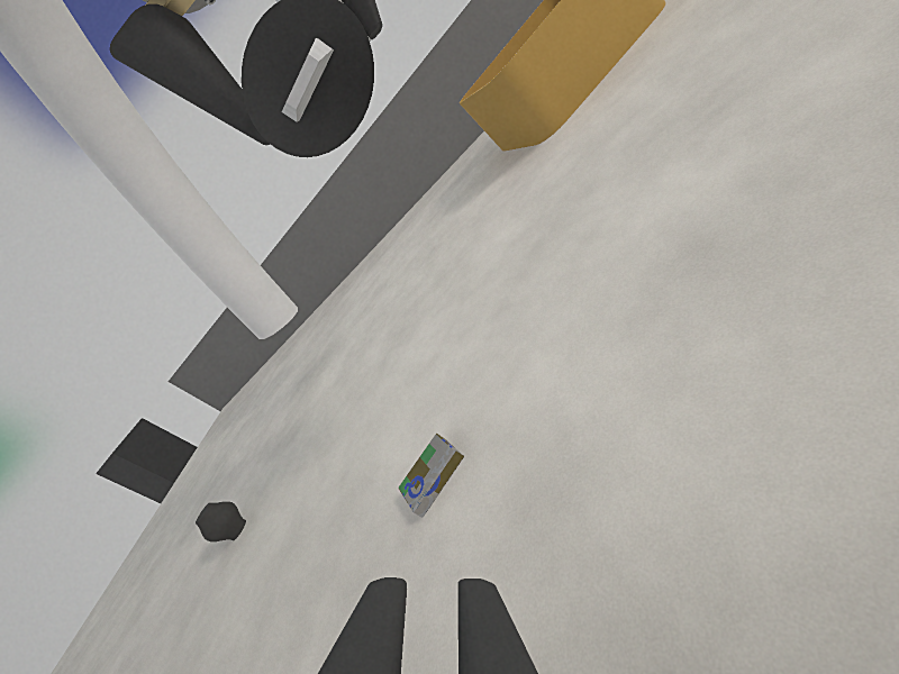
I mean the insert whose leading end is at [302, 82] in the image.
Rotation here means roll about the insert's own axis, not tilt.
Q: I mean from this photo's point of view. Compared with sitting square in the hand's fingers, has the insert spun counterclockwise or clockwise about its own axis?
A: Counterclockwise
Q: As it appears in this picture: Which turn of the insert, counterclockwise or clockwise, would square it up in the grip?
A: Clockwise
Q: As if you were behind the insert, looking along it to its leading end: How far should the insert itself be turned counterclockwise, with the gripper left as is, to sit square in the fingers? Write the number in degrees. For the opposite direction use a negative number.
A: 16
